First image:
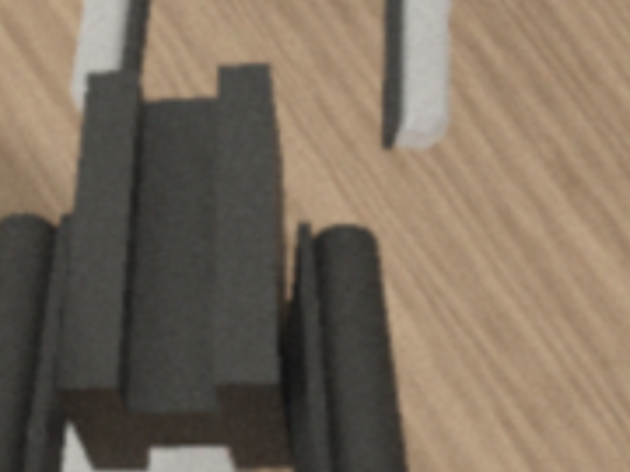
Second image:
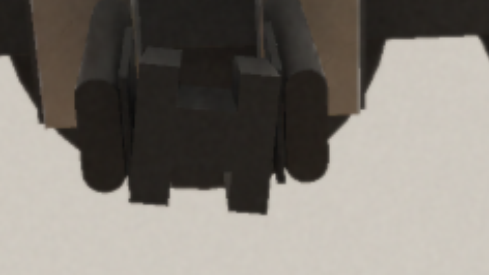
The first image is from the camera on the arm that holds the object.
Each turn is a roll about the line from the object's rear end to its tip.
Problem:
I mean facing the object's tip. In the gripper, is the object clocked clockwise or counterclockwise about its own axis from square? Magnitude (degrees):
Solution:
clockwise, 8°
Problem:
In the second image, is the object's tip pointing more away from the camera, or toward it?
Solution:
toward
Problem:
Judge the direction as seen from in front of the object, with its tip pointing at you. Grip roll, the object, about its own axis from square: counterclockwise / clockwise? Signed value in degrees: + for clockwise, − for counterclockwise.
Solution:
8
